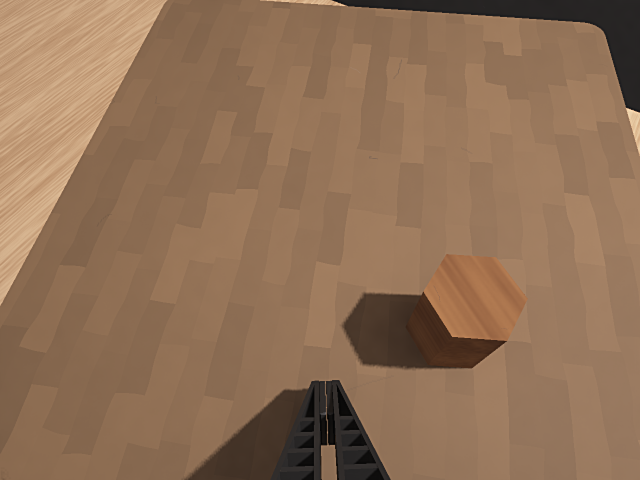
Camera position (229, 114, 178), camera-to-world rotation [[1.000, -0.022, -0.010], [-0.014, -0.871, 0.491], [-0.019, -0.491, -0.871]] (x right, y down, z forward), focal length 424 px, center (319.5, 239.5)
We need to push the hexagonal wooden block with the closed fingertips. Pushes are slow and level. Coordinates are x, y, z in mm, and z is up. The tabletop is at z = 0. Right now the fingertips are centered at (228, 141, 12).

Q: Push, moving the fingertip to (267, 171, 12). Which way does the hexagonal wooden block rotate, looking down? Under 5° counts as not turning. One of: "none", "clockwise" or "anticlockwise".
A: clockwise

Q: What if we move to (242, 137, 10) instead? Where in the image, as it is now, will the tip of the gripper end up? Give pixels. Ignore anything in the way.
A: (361, 405)
